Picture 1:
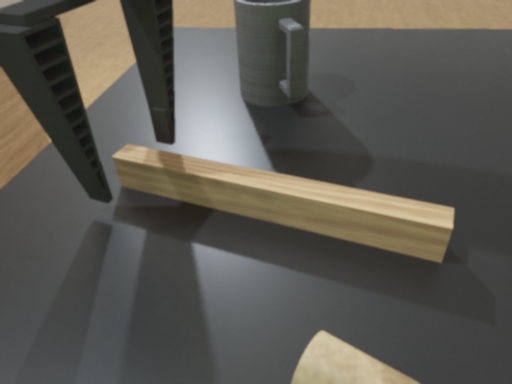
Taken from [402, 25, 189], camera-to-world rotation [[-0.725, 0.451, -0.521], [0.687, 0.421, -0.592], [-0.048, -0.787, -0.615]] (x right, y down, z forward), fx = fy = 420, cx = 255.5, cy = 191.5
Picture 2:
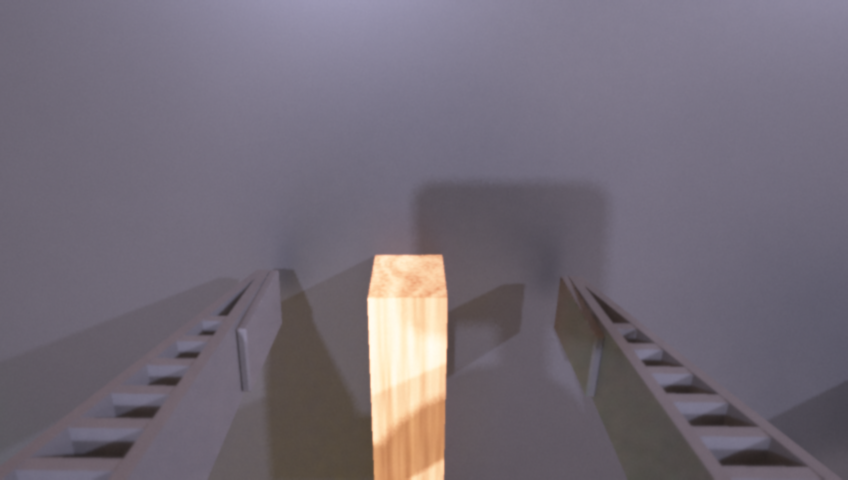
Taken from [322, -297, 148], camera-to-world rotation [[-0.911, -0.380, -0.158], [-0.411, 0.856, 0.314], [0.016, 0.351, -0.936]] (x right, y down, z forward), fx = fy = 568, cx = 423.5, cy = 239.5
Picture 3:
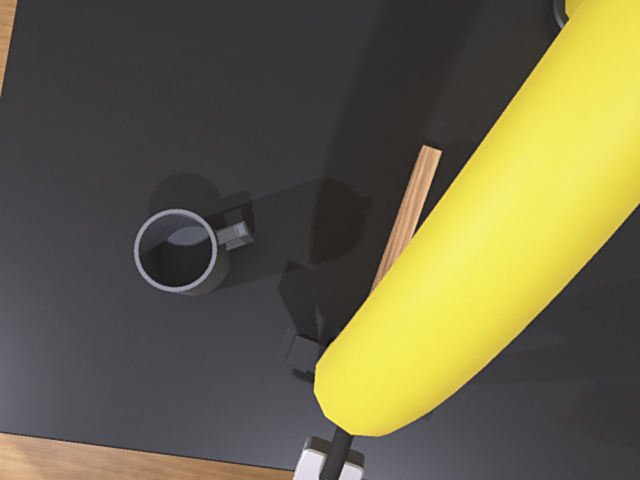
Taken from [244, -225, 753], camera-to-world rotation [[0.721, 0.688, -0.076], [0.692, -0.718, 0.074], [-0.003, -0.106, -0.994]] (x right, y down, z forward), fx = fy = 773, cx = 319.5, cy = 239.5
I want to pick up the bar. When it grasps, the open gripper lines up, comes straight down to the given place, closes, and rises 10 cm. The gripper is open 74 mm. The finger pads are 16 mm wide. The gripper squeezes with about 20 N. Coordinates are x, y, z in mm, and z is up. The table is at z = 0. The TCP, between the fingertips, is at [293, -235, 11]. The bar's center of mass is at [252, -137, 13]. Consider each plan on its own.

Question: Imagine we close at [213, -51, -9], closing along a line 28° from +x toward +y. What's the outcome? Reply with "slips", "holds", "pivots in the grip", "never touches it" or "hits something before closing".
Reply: hits something before closing

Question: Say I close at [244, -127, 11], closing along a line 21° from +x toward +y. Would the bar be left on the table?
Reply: No

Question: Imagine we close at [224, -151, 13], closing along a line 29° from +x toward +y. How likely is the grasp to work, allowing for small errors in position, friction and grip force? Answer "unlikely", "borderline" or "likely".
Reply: unlikely

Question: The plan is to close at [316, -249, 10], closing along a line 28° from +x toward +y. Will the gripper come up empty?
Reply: Yes

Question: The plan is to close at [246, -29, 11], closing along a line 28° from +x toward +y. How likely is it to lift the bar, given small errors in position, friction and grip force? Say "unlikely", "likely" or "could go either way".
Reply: unlikely
